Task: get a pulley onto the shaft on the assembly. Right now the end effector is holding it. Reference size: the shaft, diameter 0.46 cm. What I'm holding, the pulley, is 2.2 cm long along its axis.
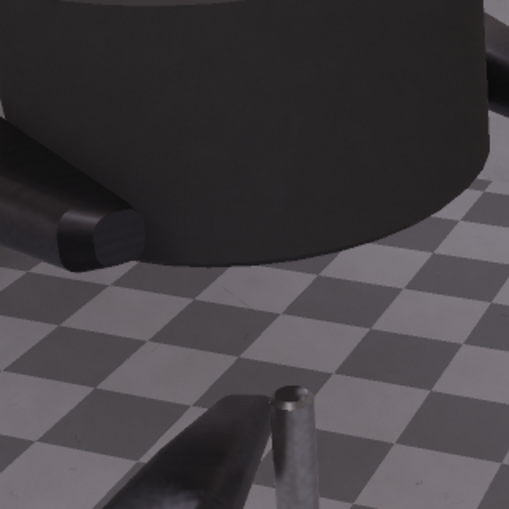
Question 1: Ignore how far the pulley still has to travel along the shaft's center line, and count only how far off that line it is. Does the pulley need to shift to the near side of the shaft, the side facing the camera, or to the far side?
near

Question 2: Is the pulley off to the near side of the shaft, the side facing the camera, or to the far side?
far

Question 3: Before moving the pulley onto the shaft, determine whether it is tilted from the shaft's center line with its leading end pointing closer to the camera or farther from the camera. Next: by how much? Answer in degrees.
farther, 3°

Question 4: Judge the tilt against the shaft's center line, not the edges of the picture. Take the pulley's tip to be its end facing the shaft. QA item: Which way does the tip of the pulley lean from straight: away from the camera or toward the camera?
The tip leans 3° away from the camera.

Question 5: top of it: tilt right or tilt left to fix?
right

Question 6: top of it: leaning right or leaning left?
left

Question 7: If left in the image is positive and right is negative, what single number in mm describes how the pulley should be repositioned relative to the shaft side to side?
-1 mm

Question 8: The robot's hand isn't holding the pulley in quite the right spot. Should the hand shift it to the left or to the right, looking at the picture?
It should shift it to the right.
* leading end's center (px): [262, 160]
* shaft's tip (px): [291, 393]
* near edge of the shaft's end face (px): [292, 402]
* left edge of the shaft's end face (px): [274, 394]
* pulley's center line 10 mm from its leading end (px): [246, 57]
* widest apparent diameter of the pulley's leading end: 466 px
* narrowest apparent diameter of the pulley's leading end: 190 px
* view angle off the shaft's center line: 60°
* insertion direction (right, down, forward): [-0.03, 0.85, 0.53]
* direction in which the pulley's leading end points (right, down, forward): [0.03, 0.81, 0.58]
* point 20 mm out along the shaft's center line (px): [280, 210]
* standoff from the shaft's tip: 24 mm
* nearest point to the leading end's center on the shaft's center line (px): [278, 166]
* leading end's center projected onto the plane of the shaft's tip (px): [276, 386]
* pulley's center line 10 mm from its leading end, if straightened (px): [255, 54]
